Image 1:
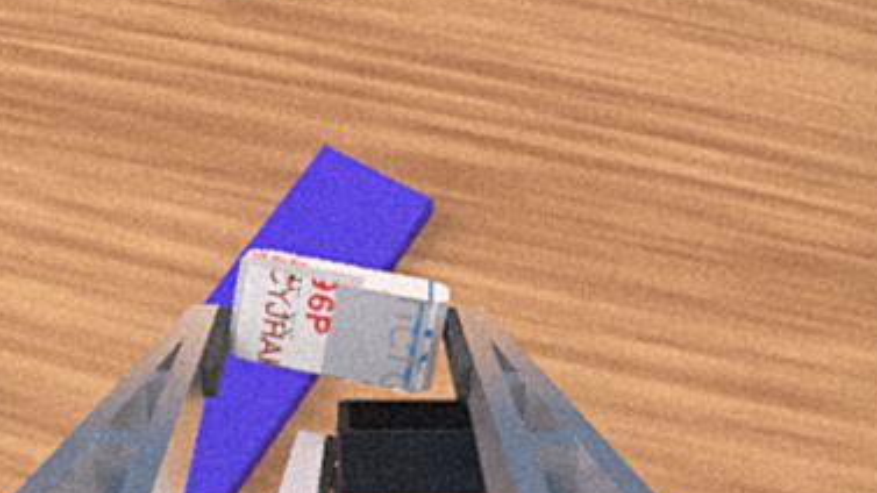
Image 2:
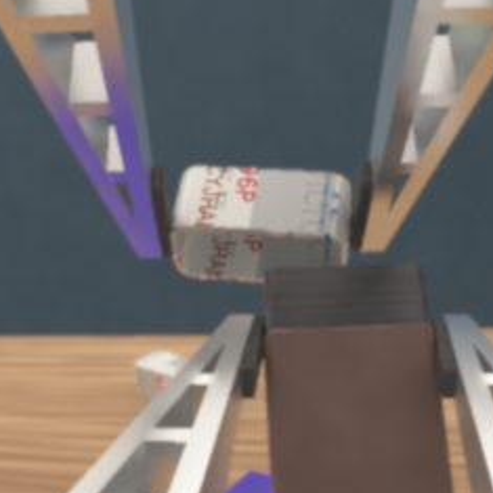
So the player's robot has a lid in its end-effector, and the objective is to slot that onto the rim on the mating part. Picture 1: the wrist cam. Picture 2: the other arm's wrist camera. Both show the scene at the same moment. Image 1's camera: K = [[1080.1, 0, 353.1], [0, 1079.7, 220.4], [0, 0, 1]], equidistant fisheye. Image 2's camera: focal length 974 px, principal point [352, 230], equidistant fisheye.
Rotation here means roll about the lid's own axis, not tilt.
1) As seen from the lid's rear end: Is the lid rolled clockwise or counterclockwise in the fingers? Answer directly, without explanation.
Clockwise
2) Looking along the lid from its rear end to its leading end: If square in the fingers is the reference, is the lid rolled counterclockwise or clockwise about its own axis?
Clockwise
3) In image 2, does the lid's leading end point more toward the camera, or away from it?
Toward
